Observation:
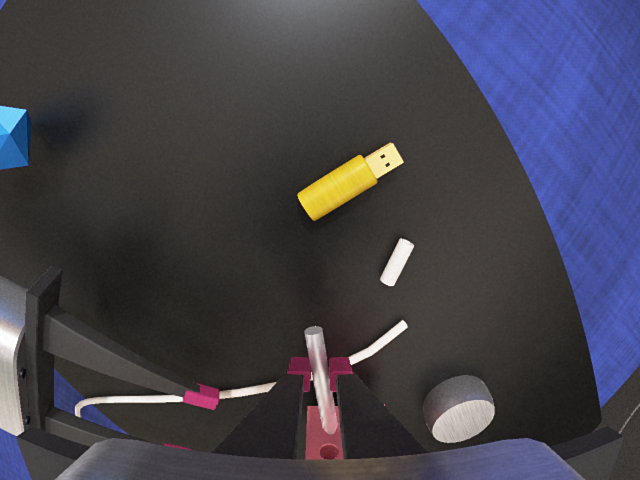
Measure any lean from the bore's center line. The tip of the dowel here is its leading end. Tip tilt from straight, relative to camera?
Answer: 7° toward the camera.
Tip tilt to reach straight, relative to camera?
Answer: 7° away from the camera.
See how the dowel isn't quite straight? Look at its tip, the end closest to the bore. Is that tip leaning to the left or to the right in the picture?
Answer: Right
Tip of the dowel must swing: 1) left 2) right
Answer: 1
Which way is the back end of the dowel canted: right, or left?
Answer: It's canted left.
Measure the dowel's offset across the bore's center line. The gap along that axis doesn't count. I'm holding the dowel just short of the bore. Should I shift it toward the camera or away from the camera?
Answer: I should shift it toward the camera.
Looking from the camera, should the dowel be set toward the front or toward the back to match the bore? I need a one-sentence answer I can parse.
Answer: It should be set toward the front.
